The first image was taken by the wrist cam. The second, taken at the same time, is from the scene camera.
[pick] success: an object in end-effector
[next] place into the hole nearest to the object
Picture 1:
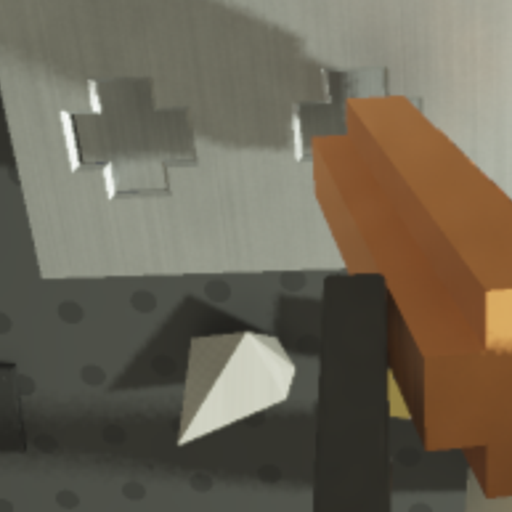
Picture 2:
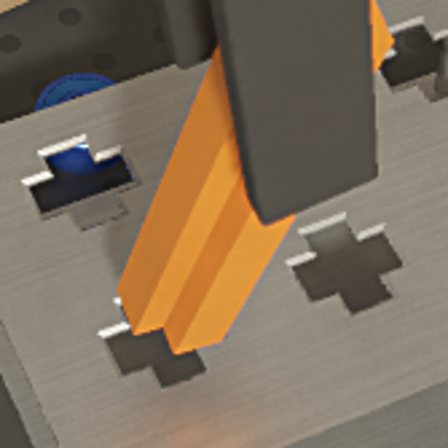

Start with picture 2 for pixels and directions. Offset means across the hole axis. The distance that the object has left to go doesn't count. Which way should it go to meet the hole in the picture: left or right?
Left
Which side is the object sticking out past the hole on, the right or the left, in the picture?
right
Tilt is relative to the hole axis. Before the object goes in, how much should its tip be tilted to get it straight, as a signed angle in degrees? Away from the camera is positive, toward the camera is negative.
-8.0°
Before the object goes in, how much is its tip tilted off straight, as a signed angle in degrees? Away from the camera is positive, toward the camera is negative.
+8.0°
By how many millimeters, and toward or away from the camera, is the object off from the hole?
3.4 mm toward the camera.
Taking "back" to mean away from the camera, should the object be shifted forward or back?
back
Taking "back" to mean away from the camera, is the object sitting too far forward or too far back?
too far forward
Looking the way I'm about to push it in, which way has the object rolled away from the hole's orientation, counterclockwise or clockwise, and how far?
Clockwise, 2.1°.
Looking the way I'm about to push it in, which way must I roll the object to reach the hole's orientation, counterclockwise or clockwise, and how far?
Counterclockwise, 2.1°.
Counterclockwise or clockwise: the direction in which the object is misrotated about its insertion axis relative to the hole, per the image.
clockwise
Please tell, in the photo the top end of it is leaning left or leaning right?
right
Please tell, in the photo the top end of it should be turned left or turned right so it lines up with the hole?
left
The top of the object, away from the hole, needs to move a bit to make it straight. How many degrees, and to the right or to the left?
12.0° to the left
